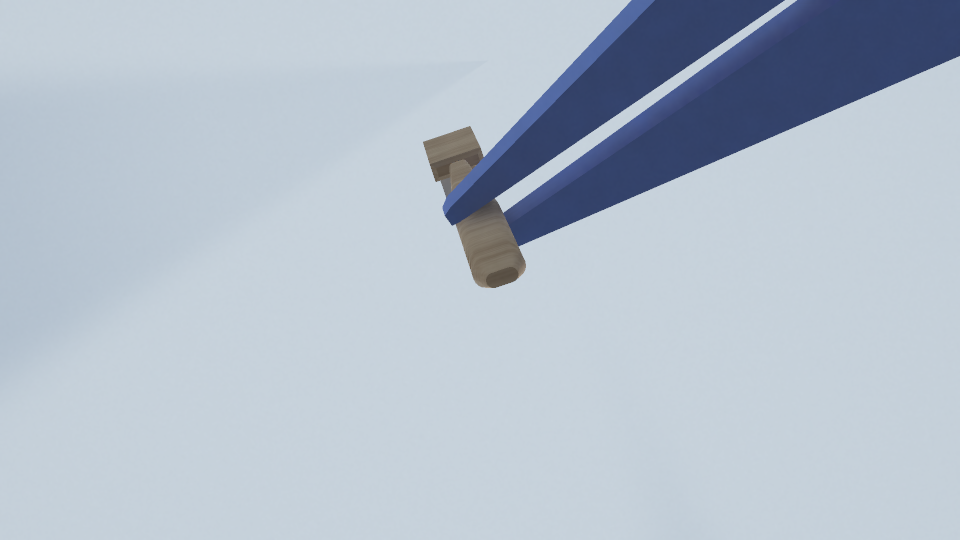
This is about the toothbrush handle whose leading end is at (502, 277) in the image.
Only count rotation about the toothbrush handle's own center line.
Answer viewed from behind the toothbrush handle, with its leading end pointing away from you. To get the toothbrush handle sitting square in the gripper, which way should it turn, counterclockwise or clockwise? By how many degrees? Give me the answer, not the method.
Clockwise, 16.9°
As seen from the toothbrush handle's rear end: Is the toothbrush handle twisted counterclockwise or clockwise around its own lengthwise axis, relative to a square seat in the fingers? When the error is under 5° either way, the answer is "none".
Counterclockwise
